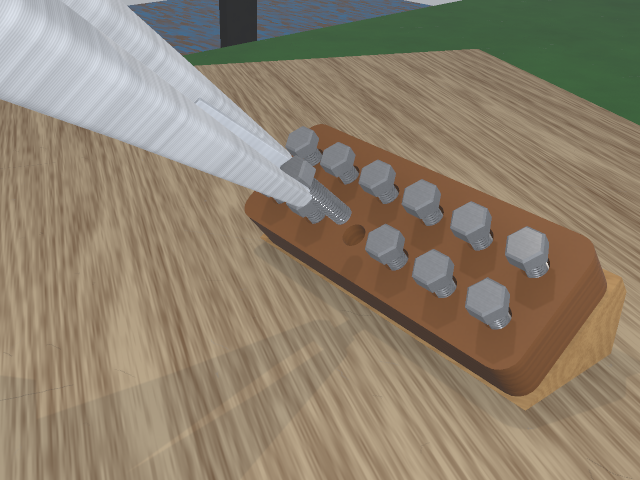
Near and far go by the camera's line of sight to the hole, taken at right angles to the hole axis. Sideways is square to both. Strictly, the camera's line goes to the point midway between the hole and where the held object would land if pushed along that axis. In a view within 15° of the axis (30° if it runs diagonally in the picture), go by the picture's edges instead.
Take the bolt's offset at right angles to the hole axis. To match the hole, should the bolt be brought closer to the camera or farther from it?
Farther
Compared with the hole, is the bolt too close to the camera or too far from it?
Too close
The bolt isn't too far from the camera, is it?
No, it isn't.
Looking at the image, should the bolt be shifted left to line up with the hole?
Yes
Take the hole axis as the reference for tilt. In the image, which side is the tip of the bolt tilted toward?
Right
